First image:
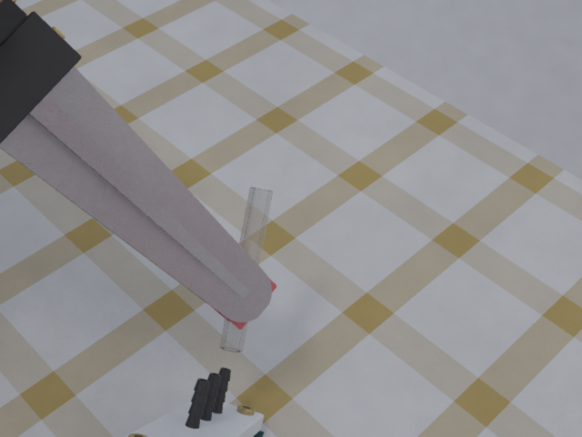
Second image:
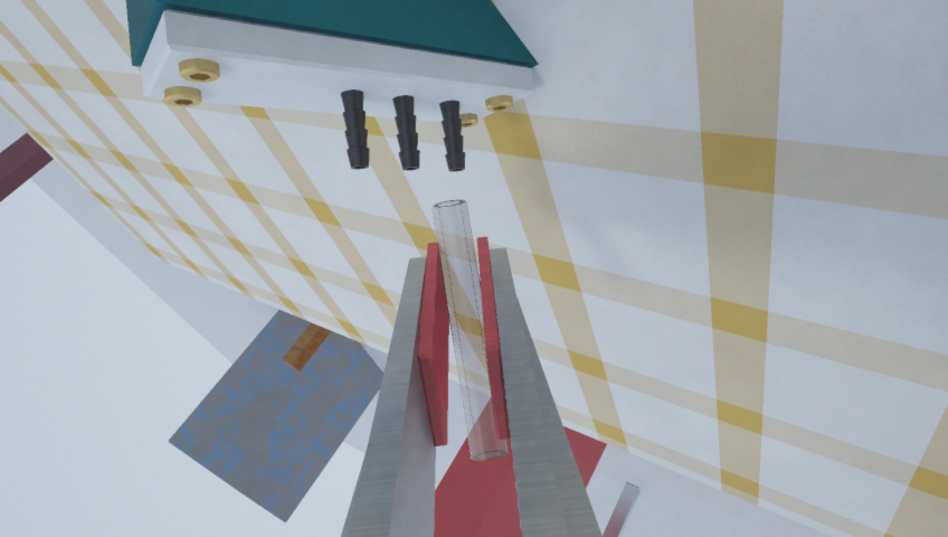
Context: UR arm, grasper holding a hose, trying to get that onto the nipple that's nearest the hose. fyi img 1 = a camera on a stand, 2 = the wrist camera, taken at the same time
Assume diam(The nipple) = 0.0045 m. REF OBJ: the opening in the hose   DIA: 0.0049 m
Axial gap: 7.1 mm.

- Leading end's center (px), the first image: (230, 349)
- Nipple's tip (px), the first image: (225, 369)
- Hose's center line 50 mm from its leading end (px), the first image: (259, 199)
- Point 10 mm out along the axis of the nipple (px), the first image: (233, 339)
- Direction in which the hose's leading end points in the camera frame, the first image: [-0.19, 0.98, -0.01]
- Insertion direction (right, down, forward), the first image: [-0.24, 0.97, 0.02]
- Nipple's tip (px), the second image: (456, 170)
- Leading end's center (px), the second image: (449, 203)
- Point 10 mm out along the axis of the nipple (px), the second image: (462, 216)
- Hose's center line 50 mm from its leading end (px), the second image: (487, 439)
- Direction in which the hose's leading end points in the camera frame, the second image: [-0.16, -0.98, 0.07]
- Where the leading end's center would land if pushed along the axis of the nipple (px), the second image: (445, 170)
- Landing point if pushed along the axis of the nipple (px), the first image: (225, 370)
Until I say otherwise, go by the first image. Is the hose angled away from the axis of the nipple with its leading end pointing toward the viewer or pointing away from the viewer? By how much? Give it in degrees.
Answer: Toward, 2°
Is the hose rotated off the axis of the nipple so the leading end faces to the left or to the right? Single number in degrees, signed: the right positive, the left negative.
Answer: 3
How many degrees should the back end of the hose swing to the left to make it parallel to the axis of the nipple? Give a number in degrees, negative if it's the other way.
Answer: -3
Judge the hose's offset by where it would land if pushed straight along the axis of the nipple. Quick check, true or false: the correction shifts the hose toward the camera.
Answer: False
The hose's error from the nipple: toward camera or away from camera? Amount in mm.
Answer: Toward camera, 2.6 mm.
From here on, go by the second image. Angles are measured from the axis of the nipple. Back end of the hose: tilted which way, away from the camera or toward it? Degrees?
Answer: Toward the camera, 2°
